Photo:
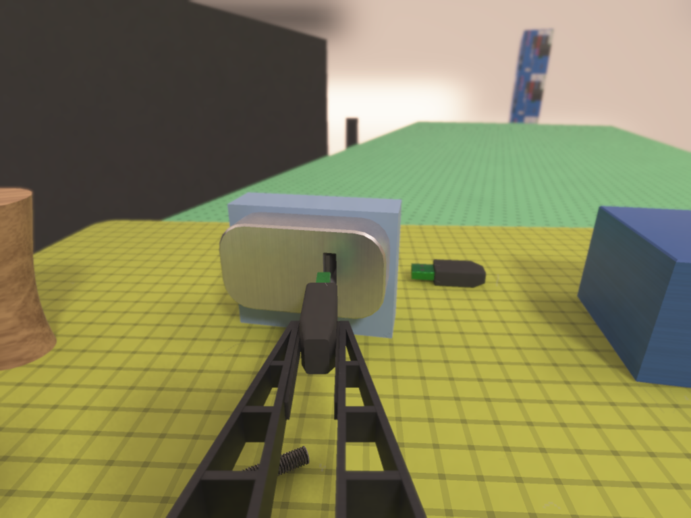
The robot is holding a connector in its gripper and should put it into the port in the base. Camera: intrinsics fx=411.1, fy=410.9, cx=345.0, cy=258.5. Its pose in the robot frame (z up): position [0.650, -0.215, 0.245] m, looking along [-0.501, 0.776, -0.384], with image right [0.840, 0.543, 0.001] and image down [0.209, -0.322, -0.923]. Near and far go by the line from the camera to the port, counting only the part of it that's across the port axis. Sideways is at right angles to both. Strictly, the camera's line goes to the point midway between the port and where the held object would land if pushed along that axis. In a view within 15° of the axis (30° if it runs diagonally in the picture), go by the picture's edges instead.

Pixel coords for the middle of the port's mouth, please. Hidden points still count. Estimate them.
x=329, y=269

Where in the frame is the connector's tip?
x=324, y=287

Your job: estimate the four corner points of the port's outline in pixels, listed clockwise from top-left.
x=322, y=252, x=336, y=253, x=336, y=285, x=323, y=284

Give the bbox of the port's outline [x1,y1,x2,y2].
[322, 252, 336, 285]

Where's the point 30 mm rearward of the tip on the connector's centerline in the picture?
x=318, y=338

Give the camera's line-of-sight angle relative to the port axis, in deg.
27°

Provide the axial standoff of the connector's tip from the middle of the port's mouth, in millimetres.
10 mm

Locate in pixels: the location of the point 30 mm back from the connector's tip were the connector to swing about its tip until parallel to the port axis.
x=298, y=336

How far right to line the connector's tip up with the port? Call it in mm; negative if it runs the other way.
-1

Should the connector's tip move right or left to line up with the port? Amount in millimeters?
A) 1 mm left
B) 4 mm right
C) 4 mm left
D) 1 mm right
A

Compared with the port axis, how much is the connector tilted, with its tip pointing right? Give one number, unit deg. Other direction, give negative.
-10

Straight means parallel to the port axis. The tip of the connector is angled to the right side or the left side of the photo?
It is angled to the left side.

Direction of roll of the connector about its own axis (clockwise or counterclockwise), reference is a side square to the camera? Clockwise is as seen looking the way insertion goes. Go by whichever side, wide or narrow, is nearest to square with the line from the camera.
Counterclockwise

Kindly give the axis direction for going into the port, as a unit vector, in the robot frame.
[-0.38, 0.93, 0.00]

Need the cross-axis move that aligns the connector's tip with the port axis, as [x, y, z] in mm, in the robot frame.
[-0.1, 0.0, 2.8]

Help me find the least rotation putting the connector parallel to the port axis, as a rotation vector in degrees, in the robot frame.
[-1, 0, -11]

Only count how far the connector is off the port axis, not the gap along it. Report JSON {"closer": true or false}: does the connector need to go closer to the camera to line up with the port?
{"closer": true}

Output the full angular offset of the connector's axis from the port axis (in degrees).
11°
